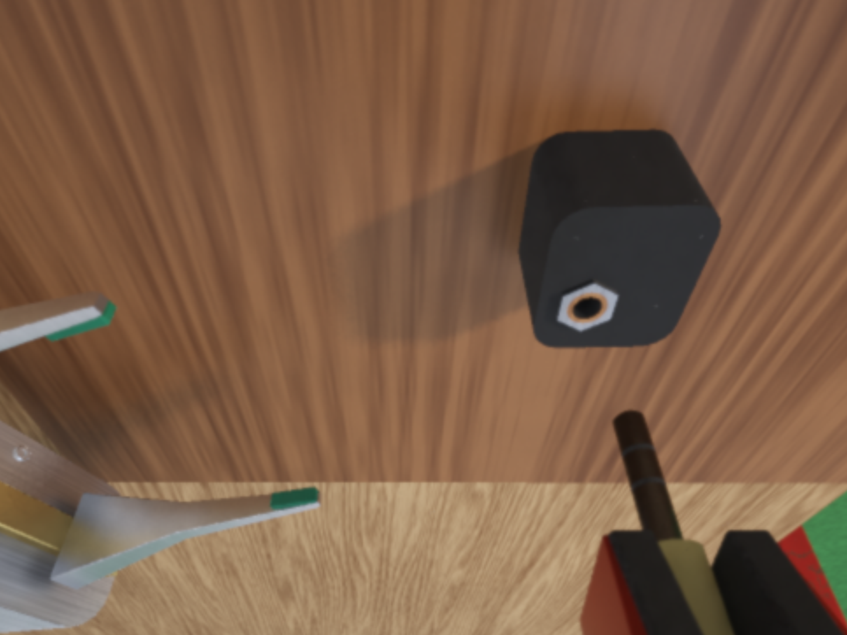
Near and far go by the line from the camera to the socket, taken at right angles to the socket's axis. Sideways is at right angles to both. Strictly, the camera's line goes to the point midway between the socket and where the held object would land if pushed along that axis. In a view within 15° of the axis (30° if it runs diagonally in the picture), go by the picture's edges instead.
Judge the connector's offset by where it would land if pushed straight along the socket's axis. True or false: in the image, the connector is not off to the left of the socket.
True
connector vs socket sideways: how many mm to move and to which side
1.7 mm, left
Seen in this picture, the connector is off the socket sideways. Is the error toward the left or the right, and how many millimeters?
Toward the right, 1.7 mm
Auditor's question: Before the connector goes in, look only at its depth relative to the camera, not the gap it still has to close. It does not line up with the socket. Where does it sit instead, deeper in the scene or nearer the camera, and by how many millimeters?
Deeper in the scene, 1.3 mm
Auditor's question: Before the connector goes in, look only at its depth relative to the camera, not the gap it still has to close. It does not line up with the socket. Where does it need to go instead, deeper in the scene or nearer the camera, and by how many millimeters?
Nearer the camera, 1.3 mm
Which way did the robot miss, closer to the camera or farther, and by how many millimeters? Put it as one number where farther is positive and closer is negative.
+1.3 mm
